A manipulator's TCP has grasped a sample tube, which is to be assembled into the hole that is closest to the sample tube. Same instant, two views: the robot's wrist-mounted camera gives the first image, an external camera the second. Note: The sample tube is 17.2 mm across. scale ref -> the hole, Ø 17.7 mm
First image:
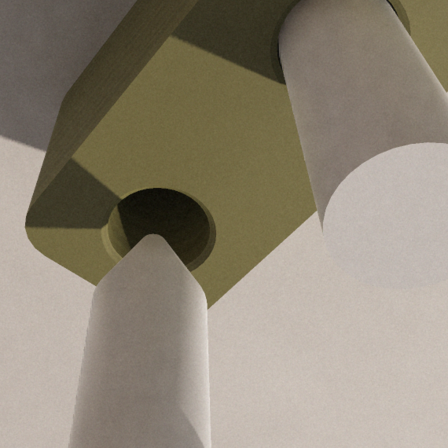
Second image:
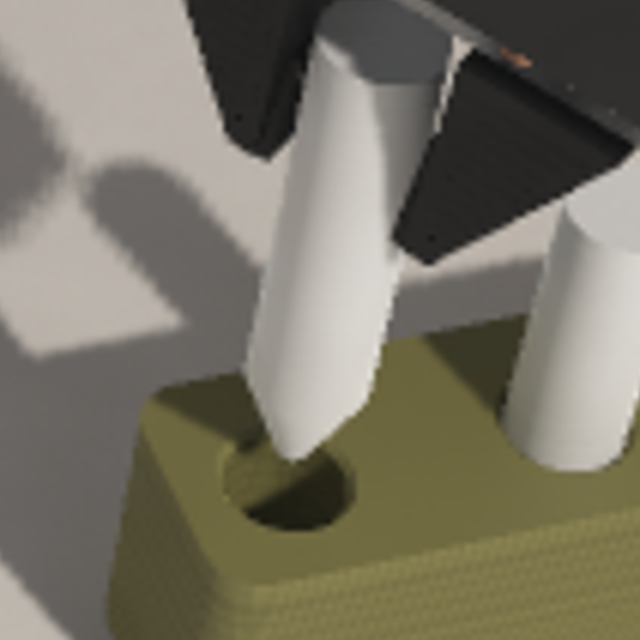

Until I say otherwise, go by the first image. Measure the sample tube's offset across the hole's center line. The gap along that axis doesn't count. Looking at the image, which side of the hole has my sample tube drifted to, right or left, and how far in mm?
Left, 0.7 mm
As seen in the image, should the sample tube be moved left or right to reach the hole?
Right
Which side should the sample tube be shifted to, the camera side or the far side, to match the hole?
The far side, 1.3 mm.
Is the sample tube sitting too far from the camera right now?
No
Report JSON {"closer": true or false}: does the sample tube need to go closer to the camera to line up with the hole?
{"closer": false}
